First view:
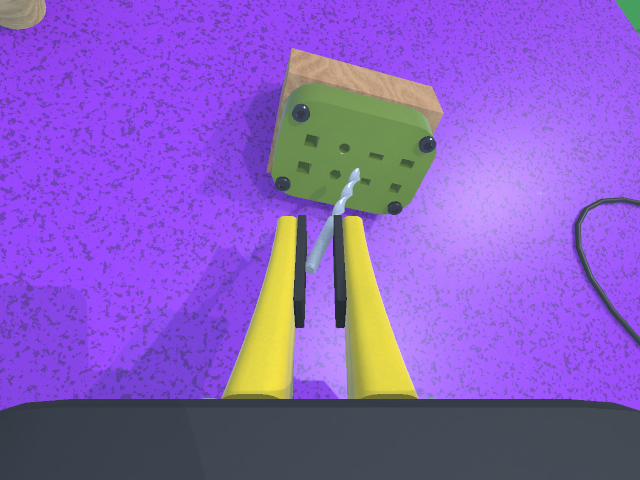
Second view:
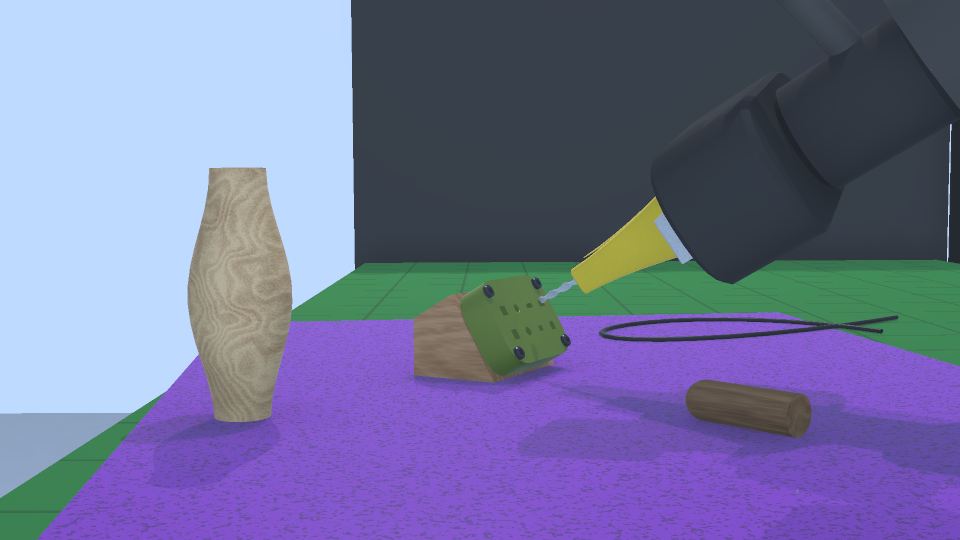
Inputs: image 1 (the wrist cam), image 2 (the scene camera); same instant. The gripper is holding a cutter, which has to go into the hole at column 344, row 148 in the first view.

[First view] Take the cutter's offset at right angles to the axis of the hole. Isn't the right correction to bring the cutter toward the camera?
Yes

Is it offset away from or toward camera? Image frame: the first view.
Away

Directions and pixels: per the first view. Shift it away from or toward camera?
Toward

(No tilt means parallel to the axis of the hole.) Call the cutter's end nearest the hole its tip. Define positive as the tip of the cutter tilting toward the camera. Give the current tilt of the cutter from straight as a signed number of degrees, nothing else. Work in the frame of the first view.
-3

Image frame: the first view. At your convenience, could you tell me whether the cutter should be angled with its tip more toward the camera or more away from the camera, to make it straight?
Toward

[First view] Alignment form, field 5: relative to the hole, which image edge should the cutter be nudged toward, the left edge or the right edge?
Left edge

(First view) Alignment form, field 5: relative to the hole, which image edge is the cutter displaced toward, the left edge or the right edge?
Right edge

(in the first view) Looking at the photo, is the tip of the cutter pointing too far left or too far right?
It's pointing too far right.
